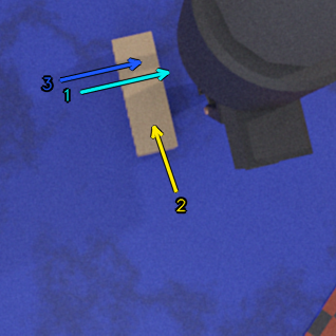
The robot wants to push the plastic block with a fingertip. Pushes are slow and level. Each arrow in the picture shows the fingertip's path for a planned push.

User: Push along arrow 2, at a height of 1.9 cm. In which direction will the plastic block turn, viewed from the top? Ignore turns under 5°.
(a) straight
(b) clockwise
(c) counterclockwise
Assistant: a
